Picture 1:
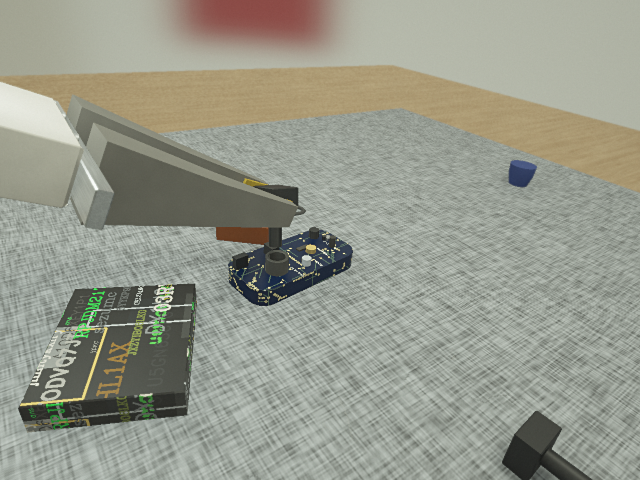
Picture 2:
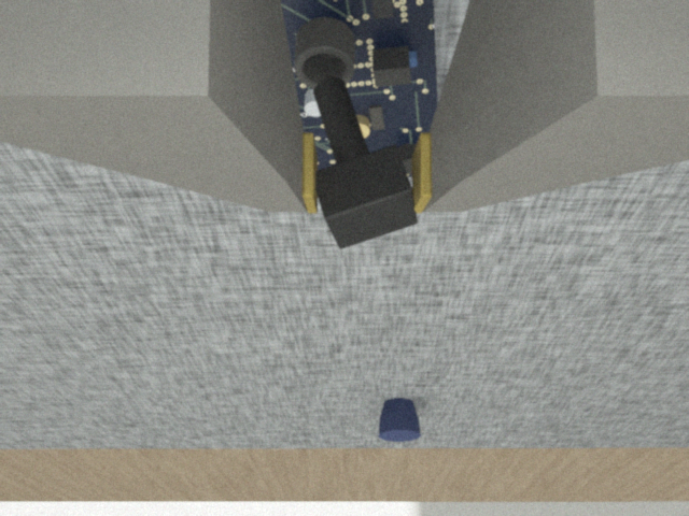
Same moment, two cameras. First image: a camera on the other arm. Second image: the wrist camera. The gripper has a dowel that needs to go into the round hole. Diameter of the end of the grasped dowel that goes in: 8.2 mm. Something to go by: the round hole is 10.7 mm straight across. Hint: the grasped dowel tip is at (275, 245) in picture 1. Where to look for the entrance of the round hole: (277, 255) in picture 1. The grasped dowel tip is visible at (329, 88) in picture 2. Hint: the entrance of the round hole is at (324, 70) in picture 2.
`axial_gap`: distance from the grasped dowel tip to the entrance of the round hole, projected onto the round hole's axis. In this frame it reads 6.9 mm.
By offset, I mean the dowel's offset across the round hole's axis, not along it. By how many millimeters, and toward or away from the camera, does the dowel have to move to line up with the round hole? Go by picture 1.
0.8 mm toward the camera.

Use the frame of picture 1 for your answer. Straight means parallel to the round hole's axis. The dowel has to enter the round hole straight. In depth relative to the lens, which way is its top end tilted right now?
Away from the lens

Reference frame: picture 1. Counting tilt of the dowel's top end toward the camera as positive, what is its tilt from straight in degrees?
-18°

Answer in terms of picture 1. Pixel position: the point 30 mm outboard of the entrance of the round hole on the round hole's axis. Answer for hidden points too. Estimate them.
(278, 213)

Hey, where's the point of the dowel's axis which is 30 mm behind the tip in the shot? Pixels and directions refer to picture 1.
(275, 198)

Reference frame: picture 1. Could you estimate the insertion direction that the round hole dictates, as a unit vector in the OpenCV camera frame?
[-0.09, 0.87, 0.49]

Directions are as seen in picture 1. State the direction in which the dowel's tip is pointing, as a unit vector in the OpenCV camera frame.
[-0.03, 0.98, 0.20]

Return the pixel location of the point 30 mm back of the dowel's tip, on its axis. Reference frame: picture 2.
(364, 193)

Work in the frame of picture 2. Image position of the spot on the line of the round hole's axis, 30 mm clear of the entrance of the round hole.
(321, 166)

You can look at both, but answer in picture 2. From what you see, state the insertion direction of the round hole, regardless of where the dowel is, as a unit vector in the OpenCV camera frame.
[0.00, -0.86, 0.51]

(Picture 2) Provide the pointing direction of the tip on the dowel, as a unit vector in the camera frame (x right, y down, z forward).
[-0.28, -0.89, 0.36]

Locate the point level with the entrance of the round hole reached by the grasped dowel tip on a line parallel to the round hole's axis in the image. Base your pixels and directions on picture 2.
(329, 68)

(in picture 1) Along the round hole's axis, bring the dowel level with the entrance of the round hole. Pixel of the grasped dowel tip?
(275, 255)
